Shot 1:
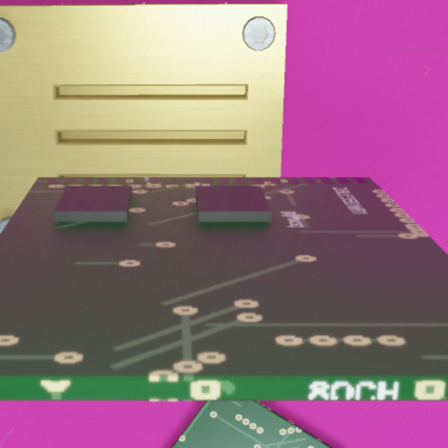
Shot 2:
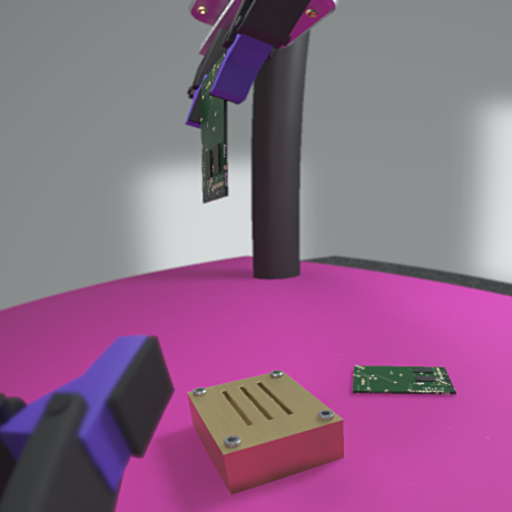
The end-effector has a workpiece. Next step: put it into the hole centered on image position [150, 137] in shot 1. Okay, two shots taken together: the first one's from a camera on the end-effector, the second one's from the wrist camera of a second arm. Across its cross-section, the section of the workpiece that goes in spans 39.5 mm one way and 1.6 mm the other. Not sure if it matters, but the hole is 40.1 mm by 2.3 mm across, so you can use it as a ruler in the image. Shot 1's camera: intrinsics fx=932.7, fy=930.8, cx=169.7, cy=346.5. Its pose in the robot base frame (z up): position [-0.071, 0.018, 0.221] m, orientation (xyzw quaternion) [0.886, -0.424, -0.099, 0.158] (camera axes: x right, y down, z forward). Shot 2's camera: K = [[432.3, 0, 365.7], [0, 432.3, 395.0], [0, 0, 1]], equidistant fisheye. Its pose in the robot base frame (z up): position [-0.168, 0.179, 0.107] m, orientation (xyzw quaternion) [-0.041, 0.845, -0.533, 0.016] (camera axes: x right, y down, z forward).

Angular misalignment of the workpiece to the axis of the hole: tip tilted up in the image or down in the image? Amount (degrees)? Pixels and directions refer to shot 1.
0.2° up
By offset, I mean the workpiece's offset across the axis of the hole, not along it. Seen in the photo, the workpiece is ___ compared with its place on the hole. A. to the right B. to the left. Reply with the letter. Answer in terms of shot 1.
A
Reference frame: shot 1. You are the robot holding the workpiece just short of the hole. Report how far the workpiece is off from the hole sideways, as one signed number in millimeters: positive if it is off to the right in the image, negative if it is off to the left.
+12 mm
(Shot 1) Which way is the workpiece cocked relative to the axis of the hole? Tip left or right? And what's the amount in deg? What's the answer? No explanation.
2.3° left
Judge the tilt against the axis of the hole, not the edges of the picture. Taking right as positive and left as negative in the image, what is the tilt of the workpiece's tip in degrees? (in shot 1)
-2.3°
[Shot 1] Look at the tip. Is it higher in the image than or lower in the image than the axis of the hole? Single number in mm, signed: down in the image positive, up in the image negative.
-8
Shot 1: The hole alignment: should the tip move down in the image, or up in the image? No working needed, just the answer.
Down
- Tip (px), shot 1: (203, 183)
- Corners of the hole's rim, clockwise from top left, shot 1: (57, 132), (245, 132), (244, 142), (57, 142)
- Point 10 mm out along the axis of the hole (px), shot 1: (147, 145)
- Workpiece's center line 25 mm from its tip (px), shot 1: (212, 237)
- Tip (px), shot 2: (214, 200)
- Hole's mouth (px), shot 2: (254, 401)
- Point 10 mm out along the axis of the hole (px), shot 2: (252, 381)
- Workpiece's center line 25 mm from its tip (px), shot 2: (213, 143)
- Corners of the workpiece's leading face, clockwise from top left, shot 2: (202, 203), (224, 196), (228, 196), (206, 203)
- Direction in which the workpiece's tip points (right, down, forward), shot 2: [0.00, 0.92, 0.40]
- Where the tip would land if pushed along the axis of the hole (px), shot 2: (230, 395)
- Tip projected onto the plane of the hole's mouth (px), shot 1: (206, 97)
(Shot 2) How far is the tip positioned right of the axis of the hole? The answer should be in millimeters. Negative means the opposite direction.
-11
